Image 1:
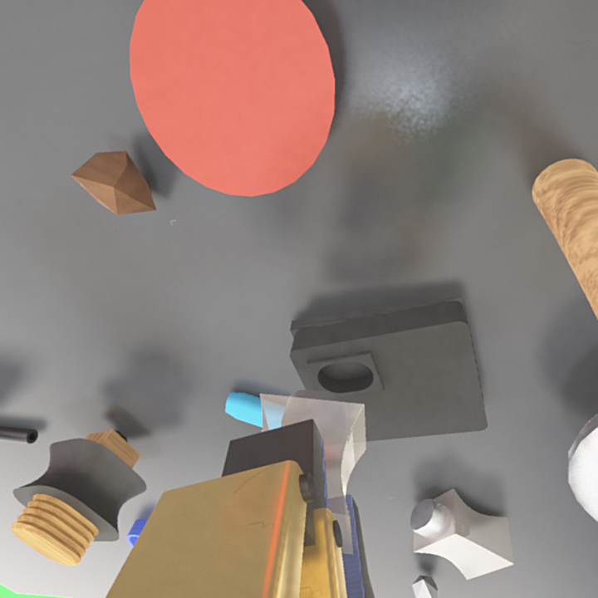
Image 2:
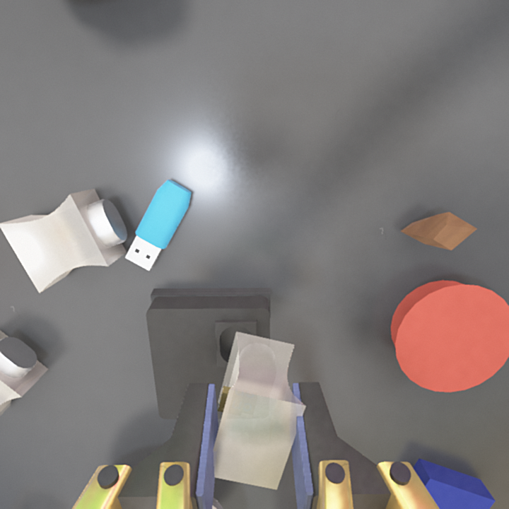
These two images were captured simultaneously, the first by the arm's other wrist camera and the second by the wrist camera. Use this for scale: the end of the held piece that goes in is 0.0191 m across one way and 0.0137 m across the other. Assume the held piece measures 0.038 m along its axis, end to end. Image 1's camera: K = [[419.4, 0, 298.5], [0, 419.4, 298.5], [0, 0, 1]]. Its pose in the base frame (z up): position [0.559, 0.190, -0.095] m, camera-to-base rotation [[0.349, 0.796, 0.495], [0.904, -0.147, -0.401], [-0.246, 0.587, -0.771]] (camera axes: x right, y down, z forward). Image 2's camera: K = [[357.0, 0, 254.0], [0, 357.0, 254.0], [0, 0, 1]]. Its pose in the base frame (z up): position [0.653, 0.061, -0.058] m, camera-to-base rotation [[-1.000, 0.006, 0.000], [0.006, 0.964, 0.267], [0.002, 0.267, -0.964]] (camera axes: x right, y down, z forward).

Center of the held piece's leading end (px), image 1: (318, 404)
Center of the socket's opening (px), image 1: (345, 377)
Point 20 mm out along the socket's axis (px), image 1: (340, 423)
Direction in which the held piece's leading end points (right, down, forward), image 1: [0.22, -0.59, 0.77]
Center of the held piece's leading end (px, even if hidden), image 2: (255, 363)
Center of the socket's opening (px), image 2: (236, 345)
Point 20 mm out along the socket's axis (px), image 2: (234, 376)
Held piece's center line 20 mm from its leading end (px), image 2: (254, 399)
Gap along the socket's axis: 18.6 mm
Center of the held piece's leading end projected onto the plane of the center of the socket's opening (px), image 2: (255, 336)
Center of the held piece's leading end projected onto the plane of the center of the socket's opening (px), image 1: (324, 363)
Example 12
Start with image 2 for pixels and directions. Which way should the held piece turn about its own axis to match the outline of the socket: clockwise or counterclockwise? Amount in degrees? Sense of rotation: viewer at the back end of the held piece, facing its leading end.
14° counterclockwise
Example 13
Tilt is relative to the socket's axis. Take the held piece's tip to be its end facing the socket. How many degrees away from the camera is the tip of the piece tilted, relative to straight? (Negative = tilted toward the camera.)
4°
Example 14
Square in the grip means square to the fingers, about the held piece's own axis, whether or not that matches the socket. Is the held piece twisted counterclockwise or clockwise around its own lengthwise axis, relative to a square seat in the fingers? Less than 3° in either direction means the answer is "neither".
Clockwise
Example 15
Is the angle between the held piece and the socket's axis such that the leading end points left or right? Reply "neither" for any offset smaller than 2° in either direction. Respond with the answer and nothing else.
neither
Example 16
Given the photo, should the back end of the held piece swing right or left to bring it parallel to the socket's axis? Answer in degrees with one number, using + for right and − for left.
1
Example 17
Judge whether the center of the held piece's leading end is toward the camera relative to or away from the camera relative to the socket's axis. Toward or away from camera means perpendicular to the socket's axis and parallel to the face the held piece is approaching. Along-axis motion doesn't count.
Toward
